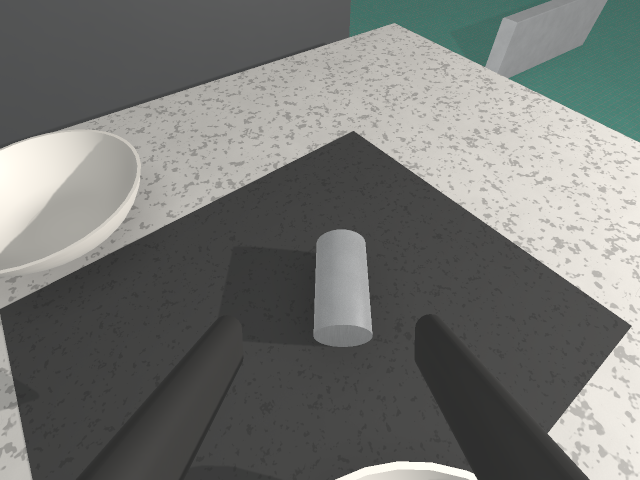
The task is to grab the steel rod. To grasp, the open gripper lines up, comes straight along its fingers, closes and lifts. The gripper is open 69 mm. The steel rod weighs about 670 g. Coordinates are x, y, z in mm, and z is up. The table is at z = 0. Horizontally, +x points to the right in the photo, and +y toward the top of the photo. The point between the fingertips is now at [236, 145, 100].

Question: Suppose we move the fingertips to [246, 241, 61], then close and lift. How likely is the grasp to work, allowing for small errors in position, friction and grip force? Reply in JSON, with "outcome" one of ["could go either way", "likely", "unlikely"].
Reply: {"outcome": "unlikely"}

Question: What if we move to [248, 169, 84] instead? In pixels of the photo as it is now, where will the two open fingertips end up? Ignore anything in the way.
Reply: [282, 303] and [425, 302]

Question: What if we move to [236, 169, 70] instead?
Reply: [261, 317] and [394, 316]
